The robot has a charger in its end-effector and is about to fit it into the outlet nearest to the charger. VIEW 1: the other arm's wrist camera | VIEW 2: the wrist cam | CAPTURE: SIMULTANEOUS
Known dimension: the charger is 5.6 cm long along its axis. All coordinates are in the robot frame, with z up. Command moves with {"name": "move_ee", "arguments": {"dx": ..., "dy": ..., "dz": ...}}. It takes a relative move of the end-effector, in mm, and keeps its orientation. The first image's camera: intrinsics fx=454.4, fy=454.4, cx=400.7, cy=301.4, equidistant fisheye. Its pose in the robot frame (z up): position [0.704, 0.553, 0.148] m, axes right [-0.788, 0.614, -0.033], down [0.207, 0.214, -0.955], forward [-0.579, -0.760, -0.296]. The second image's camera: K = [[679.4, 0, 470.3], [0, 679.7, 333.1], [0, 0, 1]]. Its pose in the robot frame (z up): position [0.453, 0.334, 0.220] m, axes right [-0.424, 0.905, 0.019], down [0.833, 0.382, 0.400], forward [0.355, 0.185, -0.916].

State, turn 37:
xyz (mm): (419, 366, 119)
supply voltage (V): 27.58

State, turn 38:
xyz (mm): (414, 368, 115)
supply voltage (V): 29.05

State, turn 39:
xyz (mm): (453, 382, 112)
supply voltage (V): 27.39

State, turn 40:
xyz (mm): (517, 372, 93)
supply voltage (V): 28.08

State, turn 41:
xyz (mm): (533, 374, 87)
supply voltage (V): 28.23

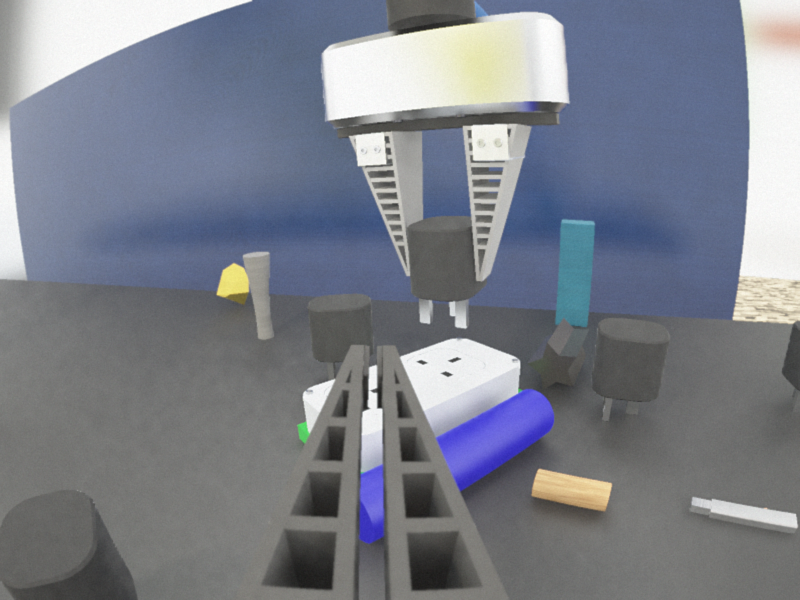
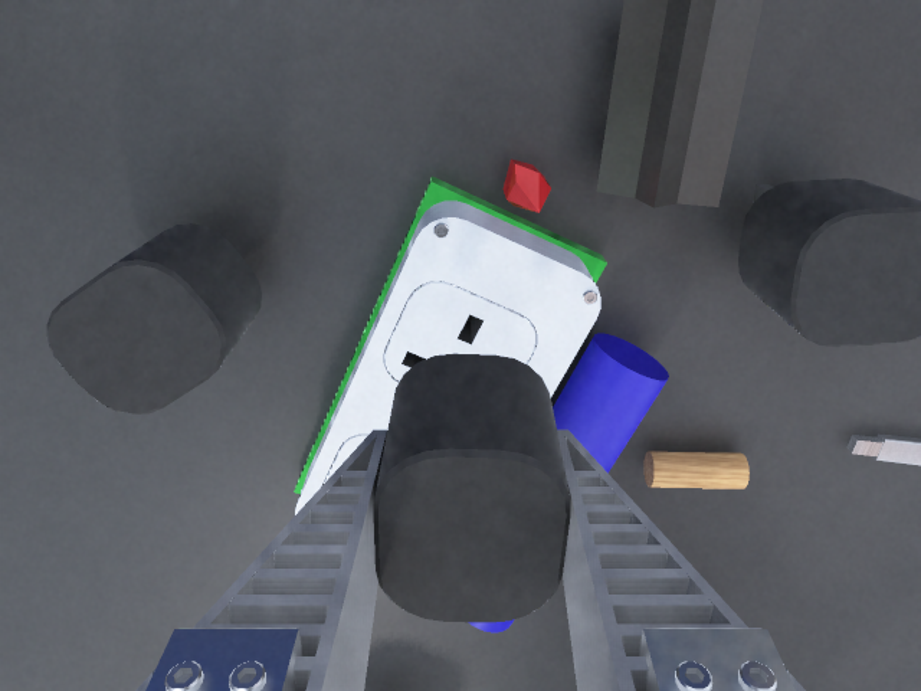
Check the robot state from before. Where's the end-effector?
(533, 374, 87)
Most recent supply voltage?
28.23 V
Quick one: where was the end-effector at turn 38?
(414, 368, 115)
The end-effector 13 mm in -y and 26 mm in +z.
{"name": "move_ee", "arguments": {"dx": 0, "dy": -13, "dz": 26}}
